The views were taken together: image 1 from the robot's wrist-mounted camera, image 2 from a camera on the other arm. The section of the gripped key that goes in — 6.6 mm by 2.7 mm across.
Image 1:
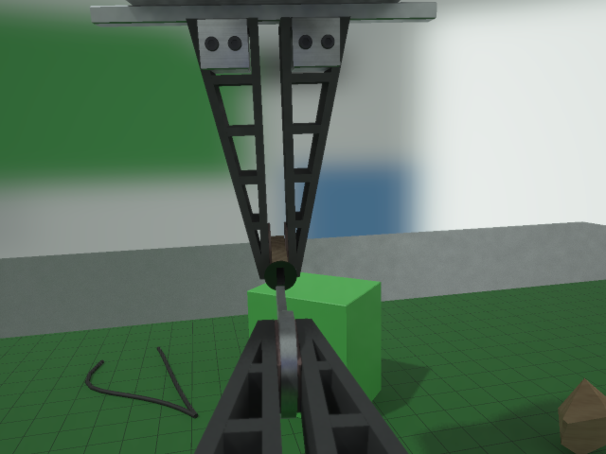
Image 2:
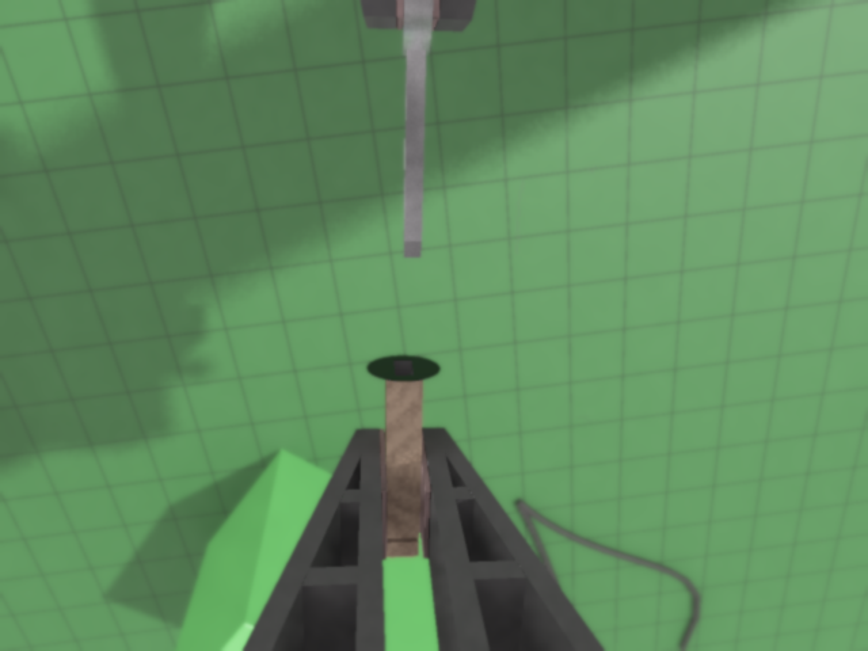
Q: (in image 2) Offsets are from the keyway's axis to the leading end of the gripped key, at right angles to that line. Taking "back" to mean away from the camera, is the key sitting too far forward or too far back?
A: too far forward
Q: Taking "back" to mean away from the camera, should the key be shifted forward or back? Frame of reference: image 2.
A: back
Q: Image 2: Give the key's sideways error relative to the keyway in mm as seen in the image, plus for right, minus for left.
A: +1 mm
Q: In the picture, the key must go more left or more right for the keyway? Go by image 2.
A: More left
